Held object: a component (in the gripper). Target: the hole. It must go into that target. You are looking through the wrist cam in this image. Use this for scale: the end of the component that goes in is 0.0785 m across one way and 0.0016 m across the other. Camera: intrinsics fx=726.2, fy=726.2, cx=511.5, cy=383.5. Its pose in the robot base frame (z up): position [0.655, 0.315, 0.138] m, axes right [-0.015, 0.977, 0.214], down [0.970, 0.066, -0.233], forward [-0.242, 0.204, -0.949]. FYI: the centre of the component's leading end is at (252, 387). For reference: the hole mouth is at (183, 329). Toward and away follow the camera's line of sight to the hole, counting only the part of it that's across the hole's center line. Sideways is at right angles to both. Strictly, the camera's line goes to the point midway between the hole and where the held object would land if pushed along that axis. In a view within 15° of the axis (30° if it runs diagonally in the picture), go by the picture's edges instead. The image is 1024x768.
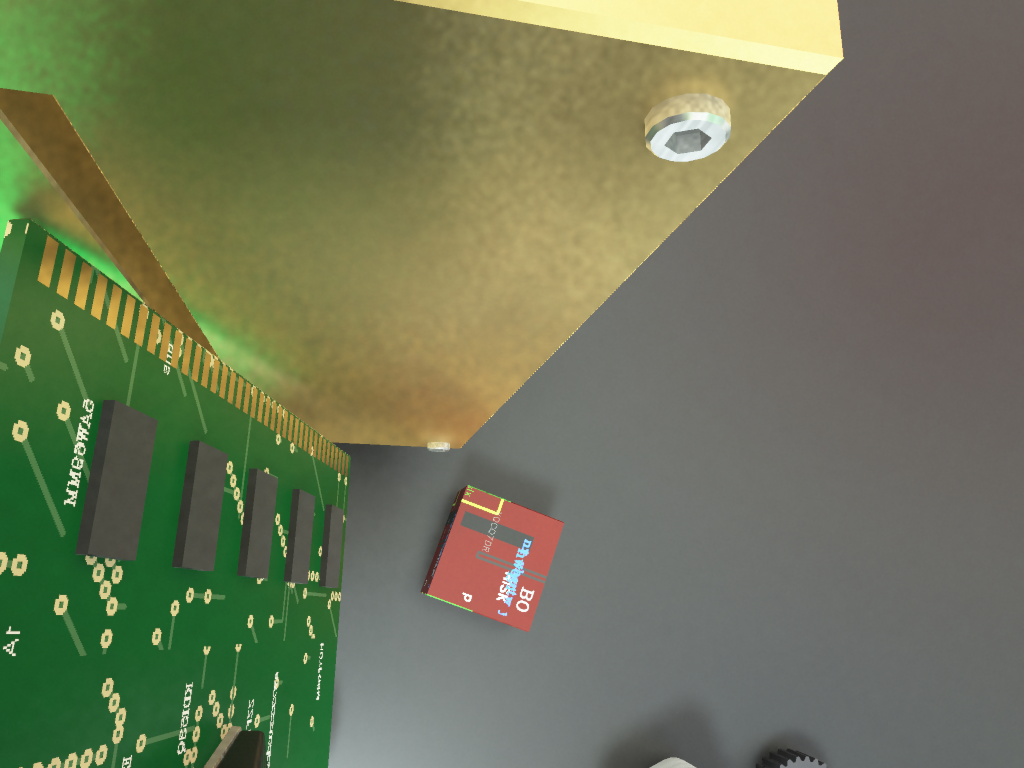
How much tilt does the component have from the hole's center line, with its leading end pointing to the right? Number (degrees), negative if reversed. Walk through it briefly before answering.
Leading end at (252, 387)
30 mm back along its center line: (220, 650)
If it were straight, that would be at (224, 649)
The difference has a component of 4.7 px to the left
At about 9.75 px/mm, that's 4.7 / 9.75 = 0.5 mm
Its back end leans asin(0.5 / 30) = 1° that way, so its leading end points to the right
Answer: 1
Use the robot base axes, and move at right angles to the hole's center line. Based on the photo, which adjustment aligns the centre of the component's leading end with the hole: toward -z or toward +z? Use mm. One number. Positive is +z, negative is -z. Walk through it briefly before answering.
Move to the right ≈ -7.8 mm, along [0.00, 0.98, -0.18]
Move away from the viewer ≈ -11.6 mm, along [0.00, -0.18, -0.98]
z: -7.8 × -0.18 + -11.6 × -0.98 = 12.8 mm
Answer: 12.8
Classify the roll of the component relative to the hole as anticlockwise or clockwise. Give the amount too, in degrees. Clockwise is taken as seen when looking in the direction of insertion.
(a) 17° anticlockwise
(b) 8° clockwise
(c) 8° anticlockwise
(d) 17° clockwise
a
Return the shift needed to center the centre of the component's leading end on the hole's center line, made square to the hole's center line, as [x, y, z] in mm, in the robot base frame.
[0.0, -5.6, 12.8]
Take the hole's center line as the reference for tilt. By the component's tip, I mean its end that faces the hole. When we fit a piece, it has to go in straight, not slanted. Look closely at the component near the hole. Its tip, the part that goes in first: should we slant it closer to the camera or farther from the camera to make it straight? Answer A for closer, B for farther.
A
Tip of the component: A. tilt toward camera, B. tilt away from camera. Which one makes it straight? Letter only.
A
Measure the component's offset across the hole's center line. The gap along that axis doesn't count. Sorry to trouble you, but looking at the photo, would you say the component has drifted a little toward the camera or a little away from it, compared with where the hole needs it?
away
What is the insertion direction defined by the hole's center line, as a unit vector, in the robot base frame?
[-1.00, 0.00, 0.00]
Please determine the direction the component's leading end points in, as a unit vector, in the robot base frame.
[-1.00, 0.00, -0.07]
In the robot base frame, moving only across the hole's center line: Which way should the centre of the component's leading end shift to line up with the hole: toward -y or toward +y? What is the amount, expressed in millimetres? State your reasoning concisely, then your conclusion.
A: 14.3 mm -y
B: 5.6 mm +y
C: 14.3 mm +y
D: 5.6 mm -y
Move to the right ≈ -7.8 mm, along [0.00, 0.98, -0.18]
Move away from the viewer ≈ -11.6 mm, along [0.00, -0.18, -0.98]
y: -7.8 × 0.98 + -11.6 × -0.18 = -5.6 mm
Answer: D
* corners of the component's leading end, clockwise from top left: (26, 230), (47, 229), (348, 454), (338, 454)
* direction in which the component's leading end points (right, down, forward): [0.00, -0.95, 0.31]
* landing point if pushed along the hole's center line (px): (254, 364)
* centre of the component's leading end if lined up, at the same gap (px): (179, 355)
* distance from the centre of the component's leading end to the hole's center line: 14.0 mm
